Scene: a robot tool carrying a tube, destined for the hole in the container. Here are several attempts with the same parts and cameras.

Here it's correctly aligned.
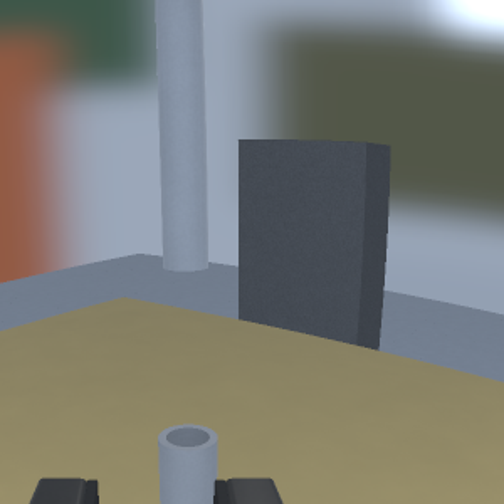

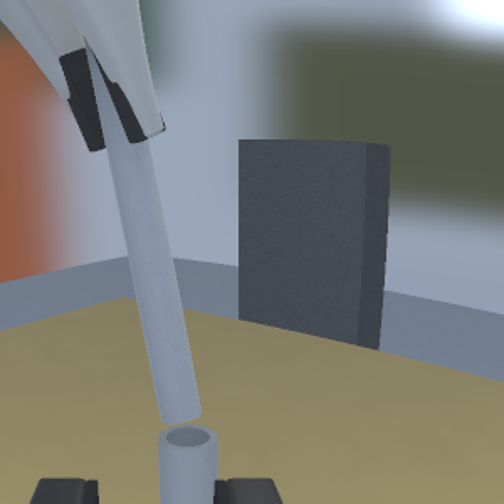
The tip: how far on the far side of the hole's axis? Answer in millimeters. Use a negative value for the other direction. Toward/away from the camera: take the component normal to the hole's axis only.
+2.0

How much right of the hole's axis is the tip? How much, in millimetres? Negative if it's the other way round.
-1.6
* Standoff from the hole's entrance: 4.9 mm

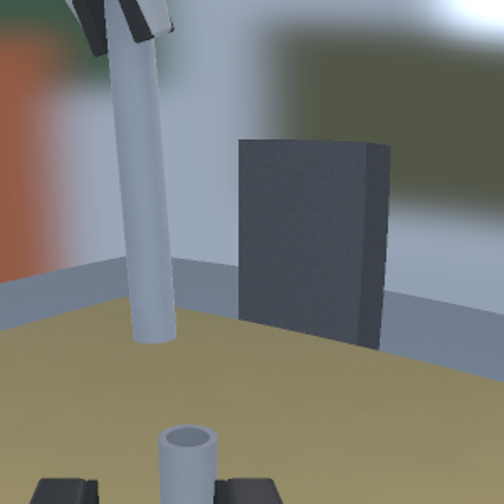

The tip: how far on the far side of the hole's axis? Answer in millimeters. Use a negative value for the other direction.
+2.5

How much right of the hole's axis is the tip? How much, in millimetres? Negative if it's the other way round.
-7.8
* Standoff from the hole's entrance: 26.7 mm

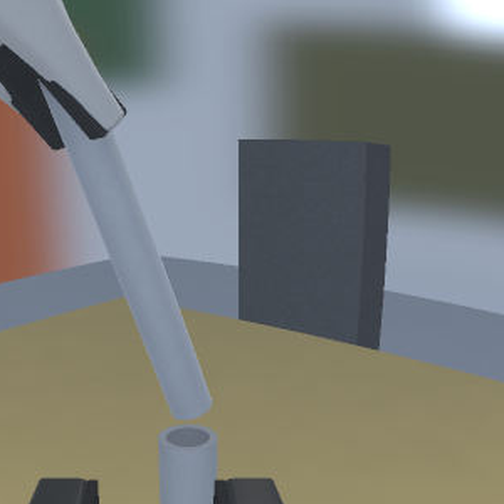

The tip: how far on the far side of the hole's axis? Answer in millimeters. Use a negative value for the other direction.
-0.9

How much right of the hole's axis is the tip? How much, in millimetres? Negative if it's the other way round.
+1.1
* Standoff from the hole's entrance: 8.8 mm

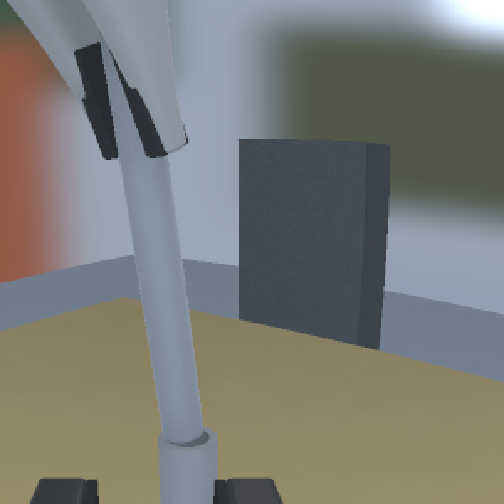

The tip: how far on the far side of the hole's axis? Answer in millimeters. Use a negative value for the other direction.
+1.3

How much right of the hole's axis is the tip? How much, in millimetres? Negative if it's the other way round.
-1.2
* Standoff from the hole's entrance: 0.9 mm

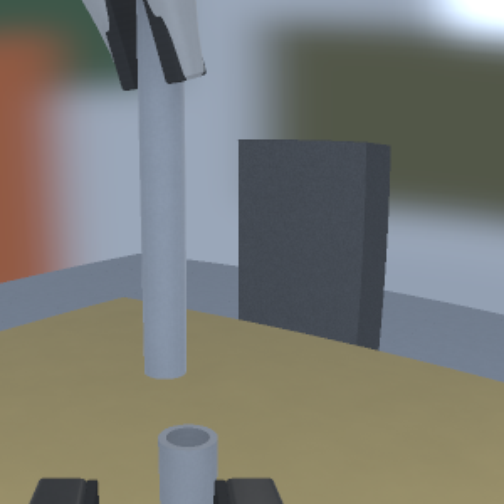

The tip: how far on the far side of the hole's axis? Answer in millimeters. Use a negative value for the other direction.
+4.1

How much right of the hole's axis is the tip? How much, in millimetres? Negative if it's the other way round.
-5.6
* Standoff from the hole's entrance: 16.9 mm

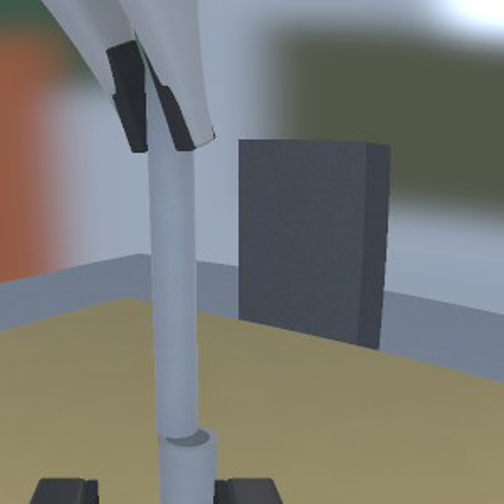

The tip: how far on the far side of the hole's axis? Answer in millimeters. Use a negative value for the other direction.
+1.8

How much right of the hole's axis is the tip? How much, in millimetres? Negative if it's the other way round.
-2.9
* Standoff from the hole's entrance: 1.5 mm
